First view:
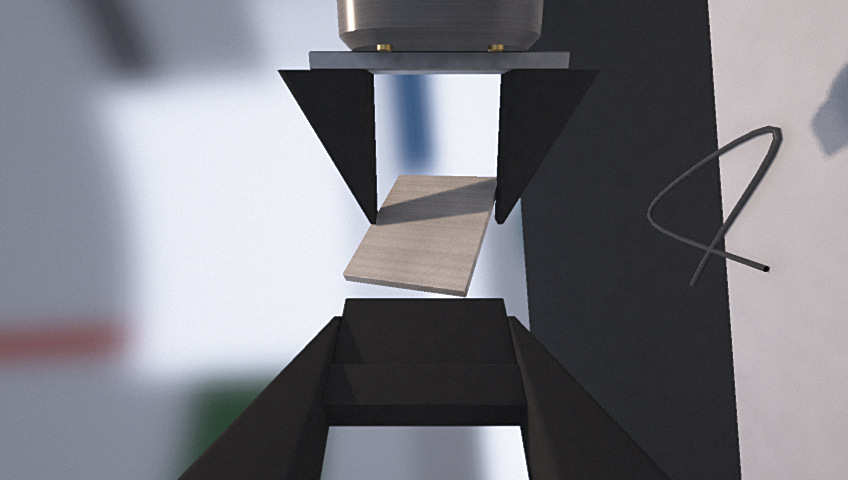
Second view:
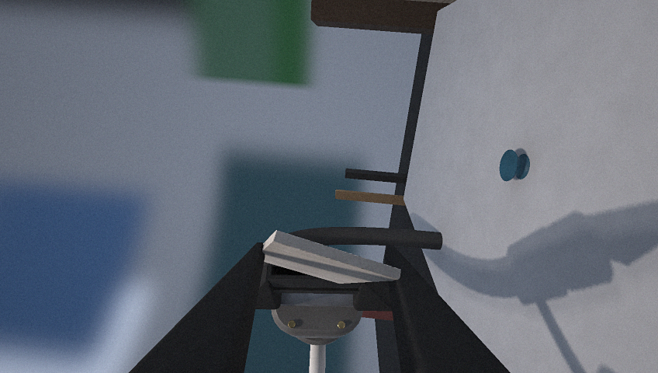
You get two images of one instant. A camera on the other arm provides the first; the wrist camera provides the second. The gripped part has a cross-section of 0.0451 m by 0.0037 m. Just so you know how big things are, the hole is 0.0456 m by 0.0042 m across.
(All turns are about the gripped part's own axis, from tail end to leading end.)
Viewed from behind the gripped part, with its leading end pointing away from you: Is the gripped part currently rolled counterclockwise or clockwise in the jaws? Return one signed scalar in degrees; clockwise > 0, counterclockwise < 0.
13
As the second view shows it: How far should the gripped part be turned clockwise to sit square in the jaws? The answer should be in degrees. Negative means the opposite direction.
-13
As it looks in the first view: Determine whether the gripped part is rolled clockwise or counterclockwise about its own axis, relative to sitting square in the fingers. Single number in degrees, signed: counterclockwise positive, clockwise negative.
13
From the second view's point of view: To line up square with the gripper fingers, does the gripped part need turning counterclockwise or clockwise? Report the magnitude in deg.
counterclockwise, 13 degrees
